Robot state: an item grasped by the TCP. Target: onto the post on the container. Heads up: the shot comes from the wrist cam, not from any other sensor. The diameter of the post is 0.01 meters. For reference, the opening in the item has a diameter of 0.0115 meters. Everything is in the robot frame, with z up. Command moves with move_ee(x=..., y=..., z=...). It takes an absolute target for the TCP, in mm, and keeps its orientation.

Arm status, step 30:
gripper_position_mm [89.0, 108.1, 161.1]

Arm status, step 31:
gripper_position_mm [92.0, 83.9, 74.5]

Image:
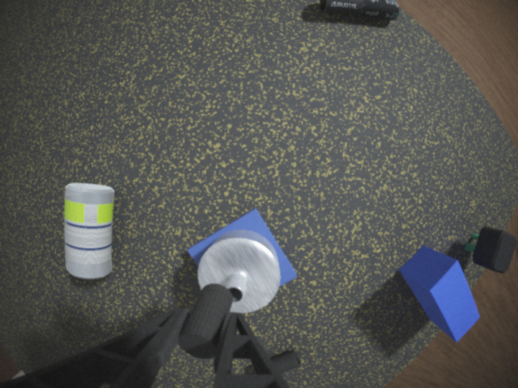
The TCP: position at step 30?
[89.0, 108.1, 161.1]

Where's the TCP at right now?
[92.0, 83.9, 74.5]

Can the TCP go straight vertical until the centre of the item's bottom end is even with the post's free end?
move_ee(x=92.0, y=83.9, z=68.9)

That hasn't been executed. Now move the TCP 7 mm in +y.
move_ee(x=92.0, y=90.9, z=74.5)
